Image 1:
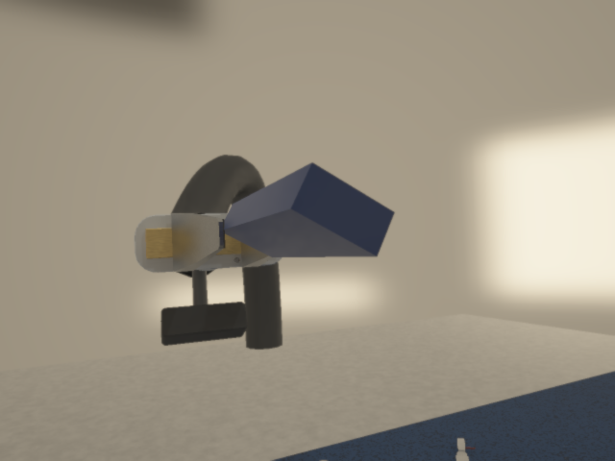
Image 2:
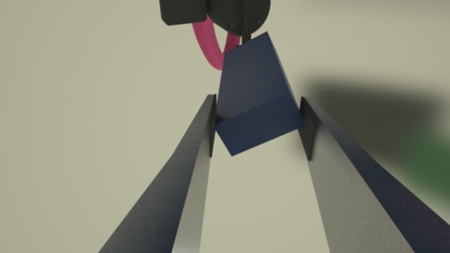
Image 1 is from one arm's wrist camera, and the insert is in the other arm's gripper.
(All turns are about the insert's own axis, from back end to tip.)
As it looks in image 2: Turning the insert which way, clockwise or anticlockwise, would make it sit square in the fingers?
Clockwise
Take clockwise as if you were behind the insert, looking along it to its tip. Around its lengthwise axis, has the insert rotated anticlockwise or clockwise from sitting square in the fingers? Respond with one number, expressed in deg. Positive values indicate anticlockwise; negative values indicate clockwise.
29
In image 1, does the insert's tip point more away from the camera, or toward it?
Toward
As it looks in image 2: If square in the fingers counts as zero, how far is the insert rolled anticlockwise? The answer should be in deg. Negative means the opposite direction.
29
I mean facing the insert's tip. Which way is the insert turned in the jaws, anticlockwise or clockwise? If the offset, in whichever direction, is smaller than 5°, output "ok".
Clockwise
